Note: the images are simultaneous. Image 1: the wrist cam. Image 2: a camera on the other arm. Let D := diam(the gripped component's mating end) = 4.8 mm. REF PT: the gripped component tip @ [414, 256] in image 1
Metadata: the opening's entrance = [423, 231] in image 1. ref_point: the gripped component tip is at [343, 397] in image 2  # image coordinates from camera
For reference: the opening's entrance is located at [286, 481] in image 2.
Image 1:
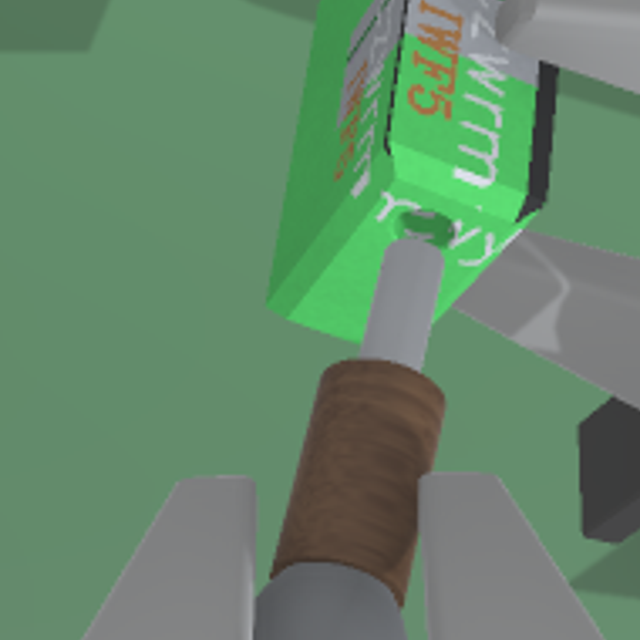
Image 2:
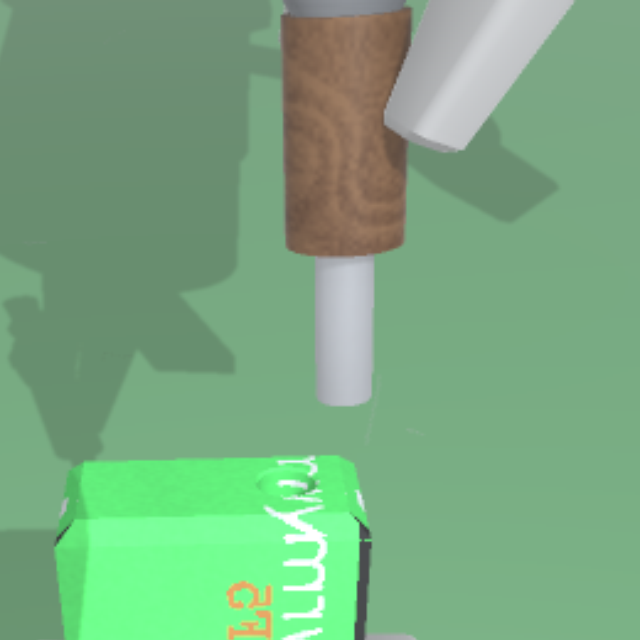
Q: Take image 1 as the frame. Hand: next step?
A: Tilt the gripped component's back end 5° to the right, pivoting on its tip. Move the gripped component 5.4 mm away from the viewer. Then guide it straight in.
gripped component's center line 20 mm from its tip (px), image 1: [362, 481]
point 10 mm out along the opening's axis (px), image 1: [410, 333]
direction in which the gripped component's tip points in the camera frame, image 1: [0.21, -0.87, 0.44]
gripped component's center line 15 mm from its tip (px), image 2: [344, 211]
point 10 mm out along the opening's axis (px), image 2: [288, 371]
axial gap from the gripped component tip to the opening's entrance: 6.6 mm
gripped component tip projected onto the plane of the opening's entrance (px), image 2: [340, 467]
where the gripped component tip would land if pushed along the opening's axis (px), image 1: [423, 188]
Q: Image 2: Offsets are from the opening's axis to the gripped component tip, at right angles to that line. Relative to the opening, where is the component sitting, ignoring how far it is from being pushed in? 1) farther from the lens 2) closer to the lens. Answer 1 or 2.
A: 1
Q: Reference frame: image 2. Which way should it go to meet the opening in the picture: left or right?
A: Left
